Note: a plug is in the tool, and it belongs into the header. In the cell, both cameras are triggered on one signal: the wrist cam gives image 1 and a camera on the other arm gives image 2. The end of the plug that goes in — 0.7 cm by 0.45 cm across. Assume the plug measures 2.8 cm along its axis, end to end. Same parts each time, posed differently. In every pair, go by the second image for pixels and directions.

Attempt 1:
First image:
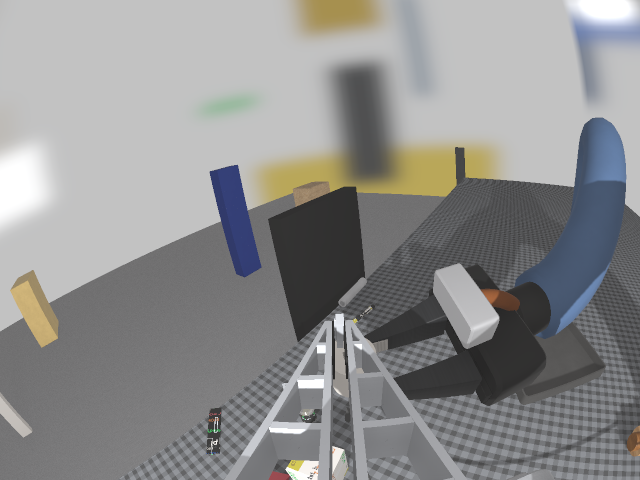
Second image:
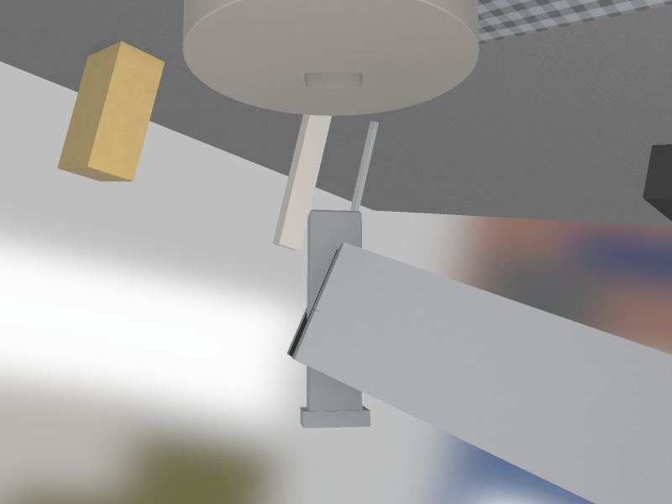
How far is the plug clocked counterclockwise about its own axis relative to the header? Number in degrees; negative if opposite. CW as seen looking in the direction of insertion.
-7.9

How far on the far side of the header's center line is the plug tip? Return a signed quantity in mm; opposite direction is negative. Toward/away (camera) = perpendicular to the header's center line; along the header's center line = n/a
4.1

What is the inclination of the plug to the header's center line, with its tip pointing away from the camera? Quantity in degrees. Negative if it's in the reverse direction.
2.7

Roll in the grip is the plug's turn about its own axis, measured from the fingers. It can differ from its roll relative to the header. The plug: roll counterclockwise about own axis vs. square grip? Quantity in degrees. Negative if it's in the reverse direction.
0.0

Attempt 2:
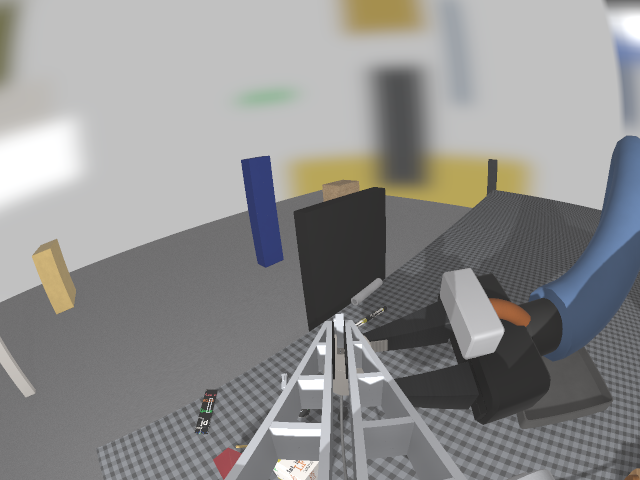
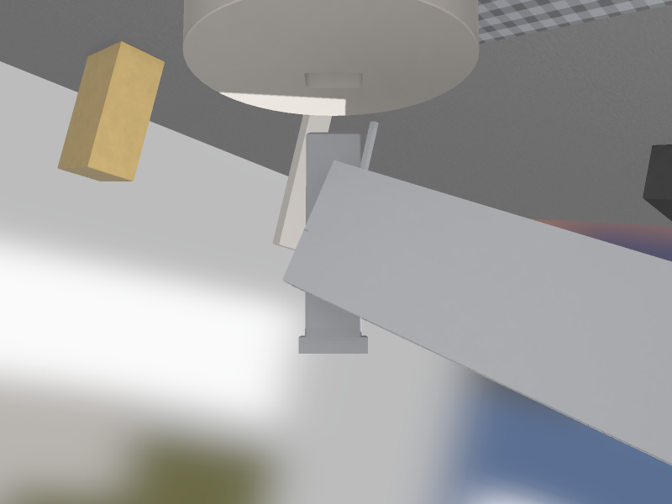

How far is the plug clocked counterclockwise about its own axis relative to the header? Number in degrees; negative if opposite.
0.0

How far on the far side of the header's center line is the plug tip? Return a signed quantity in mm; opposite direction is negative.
0.0

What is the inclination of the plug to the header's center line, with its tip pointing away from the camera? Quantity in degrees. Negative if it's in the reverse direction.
0.0

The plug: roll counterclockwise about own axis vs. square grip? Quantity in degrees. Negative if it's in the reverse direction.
0.0

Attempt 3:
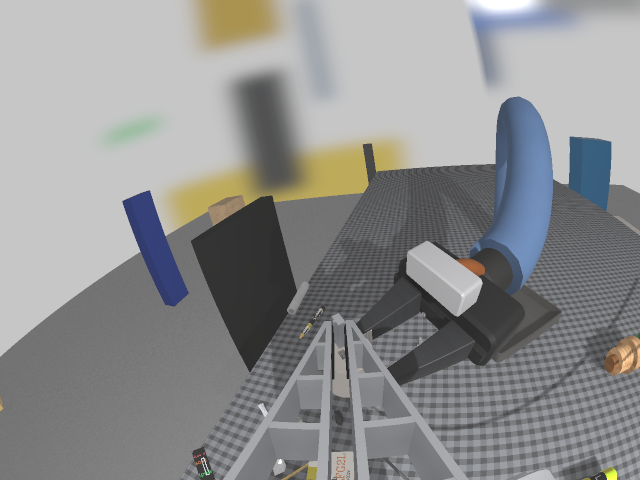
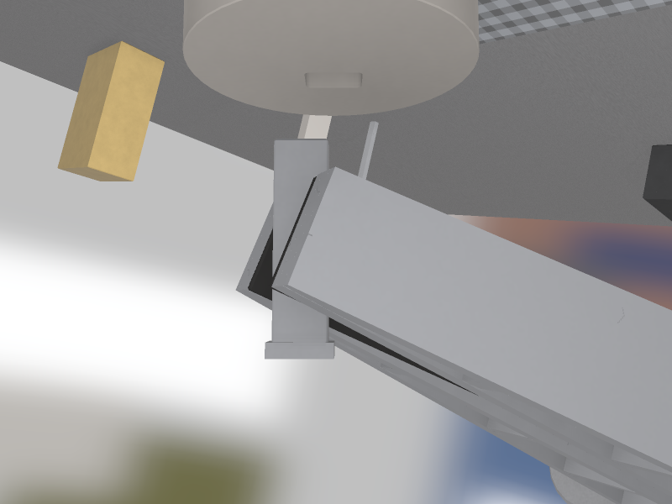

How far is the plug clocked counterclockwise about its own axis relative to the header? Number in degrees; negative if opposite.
0.6

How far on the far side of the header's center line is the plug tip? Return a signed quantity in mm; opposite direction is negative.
0.6

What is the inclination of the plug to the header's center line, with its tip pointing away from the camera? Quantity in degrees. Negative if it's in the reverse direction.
0.0

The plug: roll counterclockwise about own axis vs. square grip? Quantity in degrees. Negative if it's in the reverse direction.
28.2

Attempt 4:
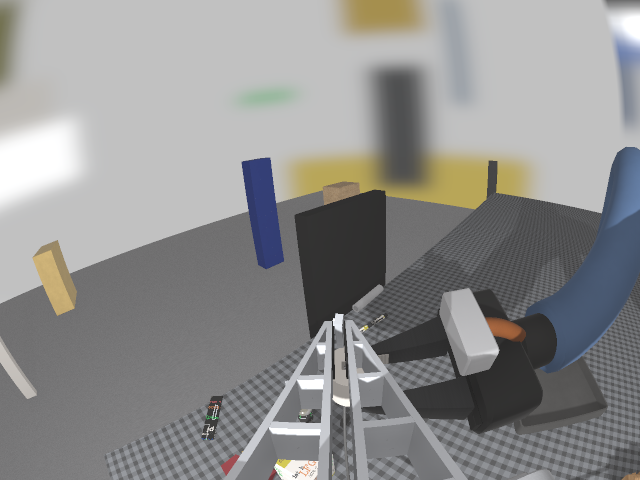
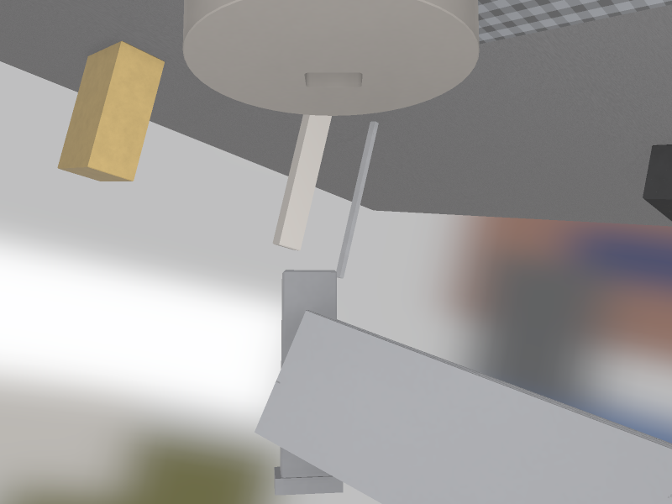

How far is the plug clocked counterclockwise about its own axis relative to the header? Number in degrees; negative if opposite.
-7.6

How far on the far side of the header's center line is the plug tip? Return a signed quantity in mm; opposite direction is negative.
2.7

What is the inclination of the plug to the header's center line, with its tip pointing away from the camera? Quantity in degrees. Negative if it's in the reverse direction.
-1.4

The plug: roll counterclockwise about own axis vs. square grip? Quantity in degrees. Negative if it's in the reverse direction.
-7.6
